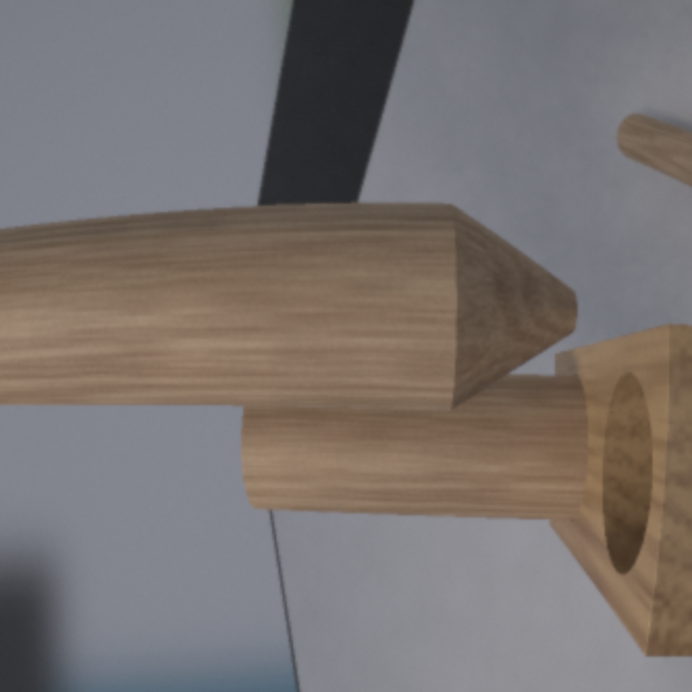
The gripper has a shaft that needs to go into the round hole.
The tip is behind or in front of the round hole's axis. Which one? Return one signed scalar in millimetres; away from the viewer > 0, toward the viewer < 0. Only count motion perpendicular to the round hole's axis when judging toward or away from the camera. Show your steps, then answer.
Tip at (573, 311), round hole at (624, 473)
Gap along the axis ≈ 9.4 mm
Pushed straight in, it lands at (632, 314)
Its miss has a component of 5.2 px toward the viewer
Scale that way ≈ 1.67 px/mm
Offset = 5.2 / 1.67 = 3.1 mm
Answer: -3.1
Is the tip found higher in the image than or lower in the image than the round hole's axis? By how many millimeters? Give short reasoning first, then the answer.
Tip at (573, 311), round hole at (624, 473)
Gap along the axis ≈ 9.4 mm
Pushed straight in, it lands at (632, 314)
Its miss has a component of 159.8 px toward the top of the picture
Scale that way ≈ 6.68 px/mm
Offset = 159.8 / 6.68 = 23.9 mm
Answer: 23.9 mm higher
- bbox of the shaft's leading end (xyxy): [568, 290, 577, 332]
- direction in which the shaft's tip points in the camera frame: [0.97, 0.04, -0.23]
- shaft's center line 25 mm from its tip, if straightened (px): (406, 307)
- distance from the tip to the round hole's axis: 24.1 mm
